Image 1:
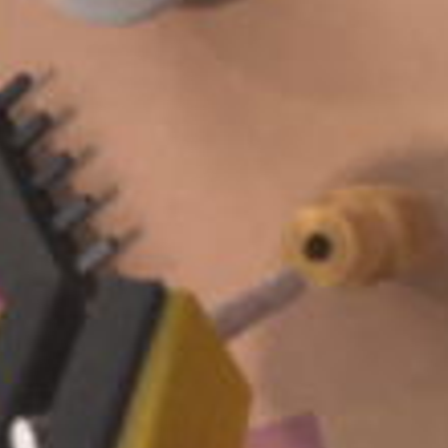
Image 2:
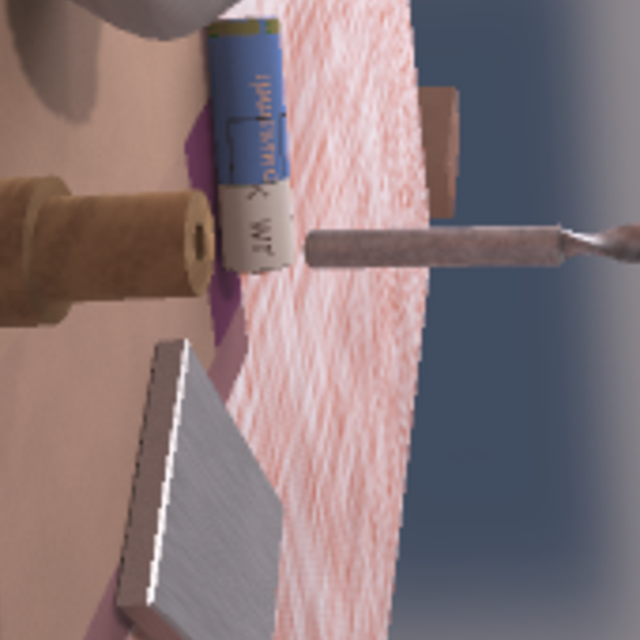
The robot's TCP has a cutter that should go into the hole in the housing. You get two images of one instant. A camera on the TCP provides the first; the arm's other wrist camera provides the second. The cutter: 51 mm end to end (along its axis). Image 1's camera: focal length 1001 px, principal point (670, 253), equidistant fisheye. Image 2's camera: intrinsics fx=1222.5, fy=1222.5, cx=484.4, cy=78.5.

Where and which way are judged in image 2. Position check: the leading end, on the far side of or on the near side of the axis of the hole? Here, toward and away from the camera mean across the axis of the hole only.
near side
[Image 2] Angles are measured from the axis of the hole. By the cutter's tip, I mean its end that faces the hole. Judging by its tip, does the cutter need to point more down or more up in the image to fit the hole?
down
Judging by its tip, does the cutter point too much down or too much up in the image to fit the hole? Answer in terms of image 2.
up
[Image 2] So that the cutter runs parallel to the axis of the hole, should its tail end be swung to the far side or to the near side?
far side
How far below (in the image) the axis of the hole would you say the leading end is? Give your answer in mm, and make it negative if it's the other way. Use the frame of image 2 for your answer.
1.1
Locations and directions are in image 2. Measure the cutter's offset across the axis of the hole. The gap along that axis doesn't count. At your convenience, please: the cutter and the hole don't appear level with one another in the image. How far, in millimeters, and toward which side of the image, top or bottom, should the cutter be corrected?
Toward the top, 1.1 mm
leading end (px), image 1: (291, 283)
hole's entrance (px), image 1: (317, 247)
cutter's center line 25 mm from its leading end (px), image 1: (192, 342)
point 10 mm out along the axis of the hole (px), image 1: (286, 255)
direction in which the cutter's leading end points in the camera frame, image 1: [-0.02, -0.17, 0.99]
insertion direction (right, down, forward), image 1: [0.00, -0.08, 1.00]
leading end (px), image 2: (308, 249)
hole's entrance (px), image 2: (199, 242)
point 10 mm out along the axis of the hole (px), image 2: (307, 237)
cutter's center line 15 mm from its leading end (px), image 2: (474, 246)
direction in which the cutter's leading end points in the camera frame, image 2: [-0.99, 0.04, 0.13]
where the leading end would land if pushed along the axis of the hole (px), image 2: (191, 255)
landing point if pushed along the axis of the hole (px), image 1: (324, 273)
